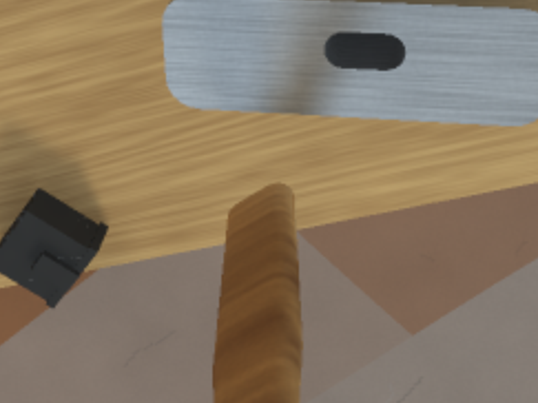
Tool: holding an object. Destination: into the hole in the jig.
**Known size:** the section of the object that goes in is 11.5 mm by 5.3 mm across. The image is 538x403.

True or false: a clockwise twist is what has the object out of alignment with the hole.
False
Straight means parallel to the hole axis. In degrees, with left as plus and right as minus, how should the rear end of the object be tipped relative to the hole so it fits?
+5°
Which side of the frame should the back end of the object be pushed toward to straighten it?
Left
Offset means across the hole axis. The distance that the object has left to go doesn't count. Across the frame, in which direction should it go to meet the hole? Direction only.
right
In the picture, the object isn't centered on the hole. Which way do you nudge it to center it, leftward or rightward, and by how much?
Rightward, 11 mm
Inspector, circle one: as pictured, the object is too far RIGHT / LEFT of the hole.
Left
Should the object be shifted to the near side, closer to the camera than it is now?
Yes
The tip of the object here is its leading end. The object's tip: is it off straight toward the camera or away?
Away, by 16°.
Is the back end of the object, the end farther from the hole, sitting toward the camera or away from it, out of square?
Toward the camera
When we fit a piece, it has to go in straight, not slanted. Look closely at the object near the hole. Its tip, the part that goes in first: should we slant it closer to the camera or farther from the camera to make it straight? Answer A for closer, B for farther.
A
